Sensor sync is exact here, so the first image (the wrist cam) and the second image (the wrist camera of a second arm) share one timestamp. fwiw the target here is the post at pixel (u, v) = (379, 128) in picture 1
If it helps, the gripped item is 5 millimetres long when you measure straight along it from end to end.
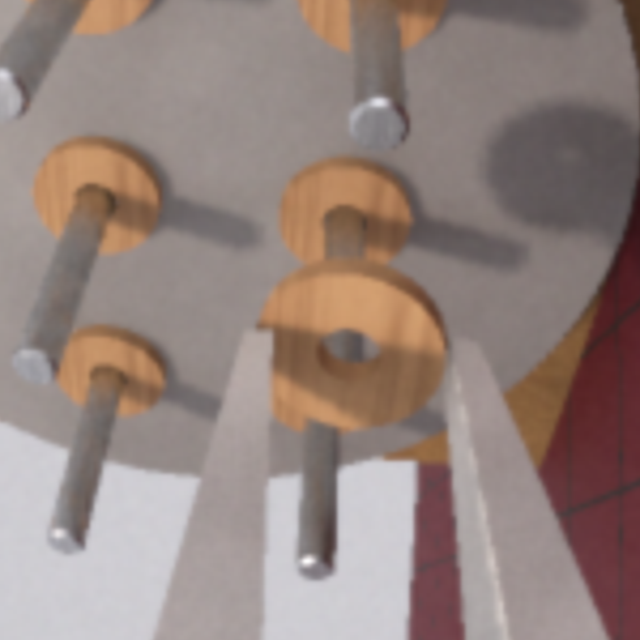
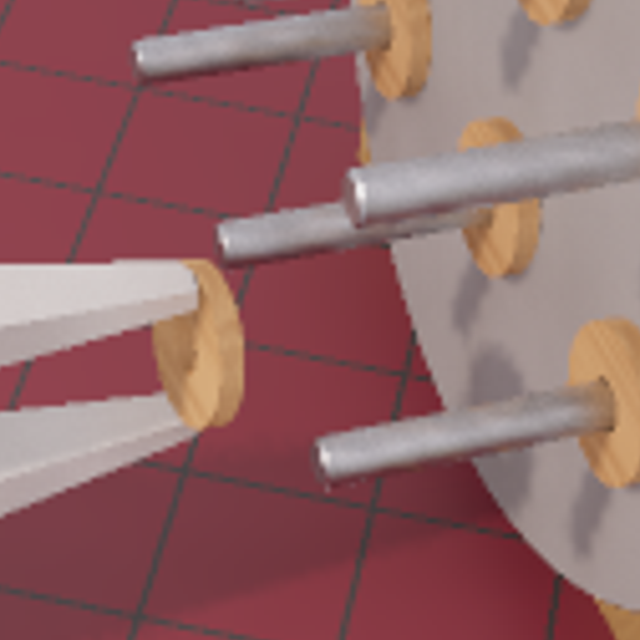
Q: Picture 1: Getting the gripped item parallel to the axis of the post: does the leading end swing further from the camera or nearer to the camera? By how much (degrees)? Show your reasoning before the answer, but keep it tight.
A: If it were straight, the gripped item would be seen about 43° from end-on
It's seen about 37° from end-on
Its tail end leans 43 - 37 = 6° nearer to the camera, so its leading end points further from the camera
Final answer: Nearer, 6°

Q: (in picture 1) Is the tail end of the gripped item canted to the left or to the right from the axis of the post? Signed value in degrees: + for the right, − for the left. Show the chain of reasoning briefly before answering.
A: Leading end at (353, 337)
10 mm back along its center line: (344, 374)
If it were straight, that would be at (352, 380)
The difference has a component of 8.3 px to the left
At about 6.4 px/mm, that's 8.3 / 6.4 = 1.3 mm
Its tail end leans asin(1.3 / 10) = 7° that way, so its leading end points to the right
Final answer: -7

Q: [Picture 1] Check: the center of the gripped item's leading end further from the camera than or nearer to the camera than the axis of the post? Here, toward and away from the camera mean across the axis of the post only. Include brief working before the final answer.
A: Picture 1: leading end at (353, 337), post at (379, 128)
Picture 2: leading end at (209, 342), post at (317, 464)
Let g be the gap along the axis, d the offset away from picture 1's camera, and s the offset to the right in picture 1
s ≈ -4.6 mm
In picture 1 it looks 34.0 mm out along the axis: 0.5 g + 0.86 d + 0.03 s = 34.0
In picture 2 it looks 15.5 mm out along the axis: 0.96 g + 0.21 d + 0.19 s = 15.5
Solving: g = 9.6 mm, d = 34.1 mm
Final answer: Further

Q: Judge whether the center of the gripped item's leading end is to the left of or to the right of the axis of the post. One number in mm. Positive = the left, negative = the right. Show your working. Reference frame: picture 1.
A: Leading end at (353, 337), post at (379, 128)
Gap along the axis ≈ 9.7 mm
Pushed straight on, it lands at (353, 299)
Its miss has a component of 28.5 px to the left
Scale that way ≈ 6.19 px/mm
Offset = 28.5 / 6.19 = 4.6 mm
Final answer: 4.6

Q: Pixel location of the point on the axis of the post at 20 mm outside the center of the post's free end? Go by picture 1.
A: (382, 203)

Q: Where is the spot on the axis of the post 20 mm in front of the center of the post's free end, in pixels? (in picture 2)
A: (211, 486)

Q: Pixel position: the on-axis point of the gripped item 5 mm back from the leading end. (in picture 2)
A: (185, 346)

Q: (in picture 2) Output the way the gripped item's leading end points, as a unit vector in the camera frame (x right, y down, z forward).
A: [0.90, -0.22, 0.37]

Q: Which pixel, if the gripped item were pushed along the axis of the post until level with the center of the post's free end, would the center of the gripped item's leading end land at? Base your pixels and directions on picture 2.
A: (258, 333)
